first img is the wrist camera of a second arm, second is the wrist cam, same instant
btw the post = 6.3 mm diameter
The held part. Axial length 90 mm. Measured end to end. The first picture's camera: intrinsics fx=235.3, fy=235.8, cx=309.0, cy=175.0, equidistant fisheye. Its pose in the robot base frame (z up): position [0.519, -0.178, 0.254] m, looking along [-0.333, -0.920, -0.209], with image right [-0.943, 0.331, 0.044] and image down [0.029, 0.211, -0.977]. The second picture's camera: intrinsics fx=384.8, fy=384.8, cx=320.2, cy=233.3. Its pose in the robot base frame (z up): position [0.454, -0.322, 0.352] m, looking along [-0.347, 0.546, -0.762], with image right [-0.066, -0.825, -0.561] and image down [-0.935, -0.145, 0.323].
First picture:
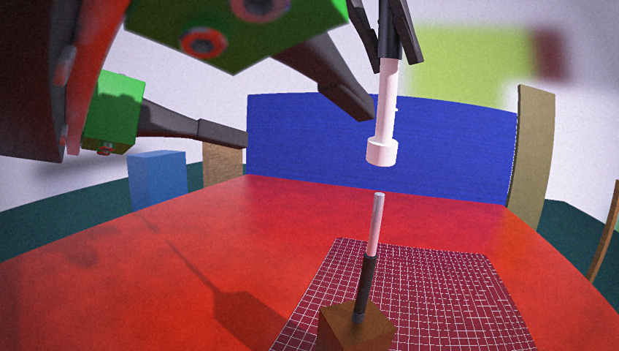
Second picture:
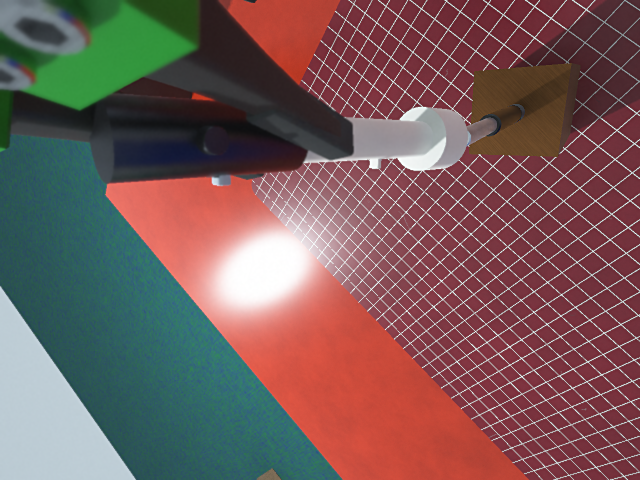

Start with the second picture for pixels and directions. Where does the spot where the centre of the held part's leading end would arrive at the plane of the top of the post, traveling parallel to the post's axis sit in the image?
(460, 131)

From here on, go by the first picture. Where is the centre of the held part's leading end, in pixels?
(380, 160)

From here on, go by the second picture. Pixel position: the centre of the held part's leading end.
(441, 139)

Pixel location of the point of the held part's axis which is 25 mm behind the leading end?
(387, 139)

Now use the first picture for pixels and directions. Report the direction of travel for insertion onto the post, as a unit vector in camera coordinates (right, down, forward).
[-0.04, 0.98, 0.21]

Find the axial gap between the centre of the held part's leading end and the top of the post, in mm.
19.6

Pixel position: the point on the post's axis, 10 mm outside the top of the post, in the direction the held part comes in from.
(381, 176)

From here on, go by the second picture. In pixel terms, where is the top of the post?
(461, 138)

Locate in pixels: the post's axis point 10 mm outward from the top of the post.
(452, 143)

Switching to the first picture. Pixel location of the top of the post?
(379, 193)

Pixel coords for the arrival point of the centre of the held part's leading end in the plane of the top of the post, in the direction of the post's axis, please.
(376, 194)

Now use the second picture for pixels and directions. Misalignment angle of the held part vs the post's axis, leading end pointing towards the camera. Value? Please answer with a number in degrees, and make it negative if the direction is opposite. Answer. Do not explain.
9

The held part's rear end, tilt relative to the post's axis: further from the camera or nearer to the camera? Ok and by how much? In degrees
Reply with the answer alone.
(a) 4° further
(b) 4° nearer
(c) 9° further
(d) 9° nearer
c

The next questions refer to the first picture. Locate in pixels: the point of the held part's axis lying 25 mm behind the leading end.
(385, 117)

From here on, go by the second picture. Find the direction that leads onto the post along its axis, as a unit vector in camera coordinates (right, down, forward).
[0.56, -0.32, 0.76]
